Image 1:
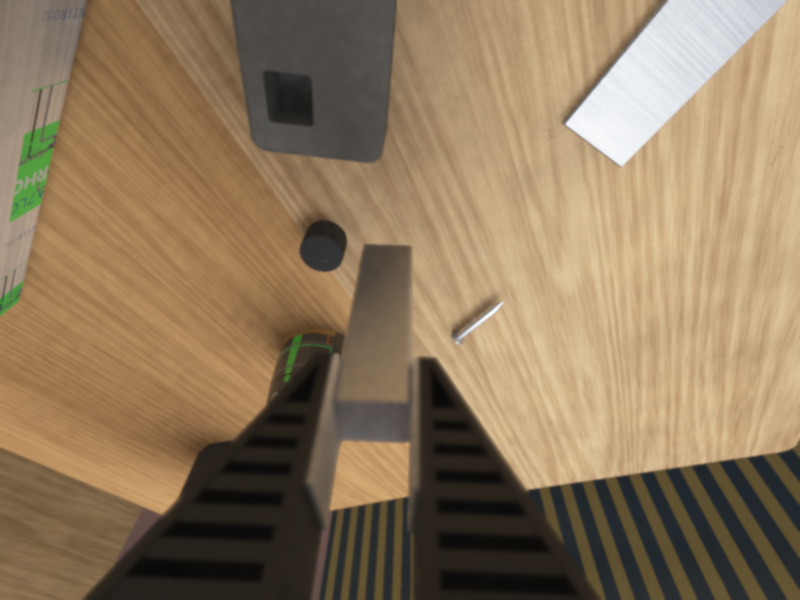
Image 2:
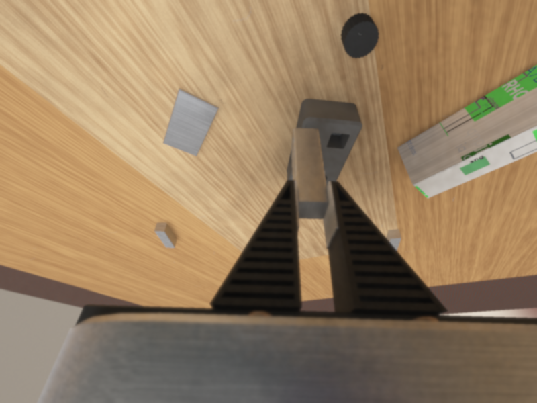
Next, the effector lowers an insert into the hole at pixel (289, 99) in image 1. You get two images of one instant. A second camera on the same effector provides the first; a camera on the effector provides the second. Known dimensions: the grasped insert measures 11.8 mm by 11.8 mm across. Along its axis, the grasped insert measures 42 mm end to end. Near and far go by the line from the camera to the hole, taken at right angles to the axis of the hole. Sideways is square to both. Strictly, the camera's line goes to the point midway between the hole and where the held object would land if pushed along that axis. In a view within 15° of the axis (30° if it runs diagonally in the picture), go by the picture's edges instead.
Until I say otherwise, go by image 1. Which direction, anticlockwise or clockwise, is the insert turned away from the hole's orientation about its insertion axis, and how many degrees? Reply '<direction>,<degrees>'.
anticlockwise,4.8
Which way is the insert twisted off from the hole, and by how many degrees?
Counterclockwise, 4.8°
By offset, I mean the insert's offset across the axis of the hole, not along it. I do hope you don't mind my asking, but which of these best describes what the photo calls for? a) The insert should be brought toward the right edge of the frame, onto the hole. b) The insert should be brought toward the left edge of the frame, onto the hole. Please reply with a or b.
b
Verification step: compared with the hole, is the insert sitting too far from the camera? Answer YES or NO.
YES
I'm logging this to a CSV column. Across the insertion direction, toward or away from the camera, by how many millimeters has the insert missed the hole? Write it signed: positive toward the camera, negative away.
-14
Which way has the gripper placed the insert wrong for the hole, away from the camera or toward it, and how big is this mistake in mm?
Away from the camera, 14 mm.
